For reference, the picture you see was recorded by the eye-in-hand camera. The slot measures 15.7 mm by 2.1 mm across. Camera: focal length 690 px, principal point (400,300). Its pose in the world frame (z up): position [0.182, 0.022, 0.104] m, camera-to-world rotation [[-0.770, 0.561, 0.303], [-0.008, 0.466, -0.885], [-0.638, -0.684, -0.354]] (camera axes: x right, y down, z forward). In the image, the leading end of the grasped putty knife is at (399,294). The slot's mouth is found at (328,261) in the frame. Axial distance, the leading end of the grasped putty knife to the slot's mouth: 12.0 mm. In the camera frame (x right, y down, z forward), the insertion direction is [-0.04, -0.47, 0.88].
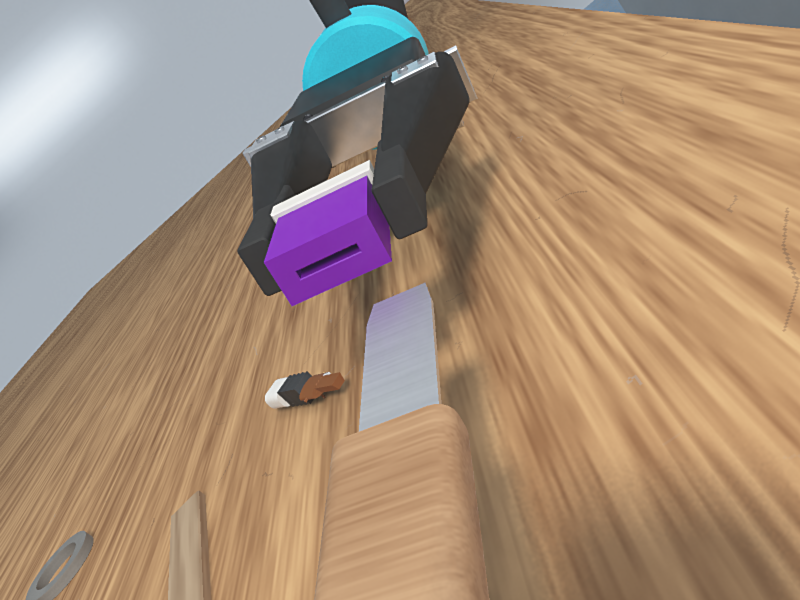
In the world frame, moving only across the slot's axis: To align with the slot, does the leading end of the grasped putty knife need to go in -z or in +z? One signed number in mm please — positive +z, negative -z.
12.2
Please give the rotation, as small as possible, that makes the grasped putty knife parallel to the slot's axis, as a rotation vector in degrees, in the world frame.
[1, 0, 3]
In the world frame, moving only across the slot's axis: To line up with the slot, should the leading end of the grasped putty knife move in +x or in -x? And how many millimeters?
10.7 mm +x
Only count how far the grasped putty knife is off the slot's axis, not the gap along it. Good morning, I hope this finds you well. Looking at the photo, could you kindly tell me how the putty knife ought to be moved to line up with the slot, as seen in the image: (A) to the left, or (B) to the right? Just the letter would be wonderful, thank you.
A
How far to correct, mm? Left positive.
16.1 mm
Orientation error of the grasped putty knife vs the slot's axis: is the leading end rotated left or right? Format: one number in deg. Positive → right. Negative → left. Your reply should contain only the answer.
2
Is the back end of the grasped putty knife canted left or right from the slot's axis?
Left
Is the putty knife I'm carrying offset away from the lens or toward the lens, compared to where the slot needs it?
It's offset away from the lens.
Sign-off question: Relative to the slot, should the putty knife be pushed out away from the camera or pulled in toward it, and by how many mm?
In toward the camera, 1.9 mm
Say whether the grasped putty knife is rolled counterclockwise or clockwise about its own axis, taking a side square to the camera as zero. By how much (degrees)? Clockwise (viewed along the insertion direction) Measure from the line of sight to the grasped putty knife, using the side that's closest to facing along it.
26 degrees counterclockwise
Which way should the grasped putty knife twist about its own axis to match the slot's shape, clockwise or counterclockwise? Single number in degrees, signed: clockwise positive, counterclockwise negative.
1
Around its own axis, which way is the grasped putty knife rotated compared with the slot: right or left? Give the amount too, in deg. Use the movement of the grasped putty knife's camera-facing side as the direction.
1 degree left
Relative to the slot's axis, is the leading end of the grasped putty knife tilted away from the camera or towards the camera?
Towards
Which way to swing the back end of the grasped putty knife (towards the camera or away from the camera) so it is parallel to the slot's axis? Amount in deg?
3 degrees towards
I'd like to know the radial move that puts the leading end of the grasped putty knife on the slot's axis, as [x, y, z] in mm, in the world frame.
[10.7, 0.8, 12.2]
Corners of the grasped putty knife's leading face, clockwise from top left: (373,304), (425,282), (426,284), (374,306)
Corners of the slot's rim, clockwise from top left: (295,271), (356,243), (360,251), (300,279)
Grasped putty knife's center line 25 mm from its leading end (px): (399,362)
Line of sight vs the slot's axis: 25 degrees
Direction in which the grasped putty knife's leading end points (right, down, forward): [0.00, -0.51, 0.86]
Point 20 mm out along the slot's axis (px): (322,302)
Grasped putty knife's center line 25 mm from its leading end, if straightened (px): (405,357)
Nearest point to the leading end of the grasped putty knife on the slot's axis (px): (325,285)
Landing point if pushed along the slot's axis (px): (397,270)
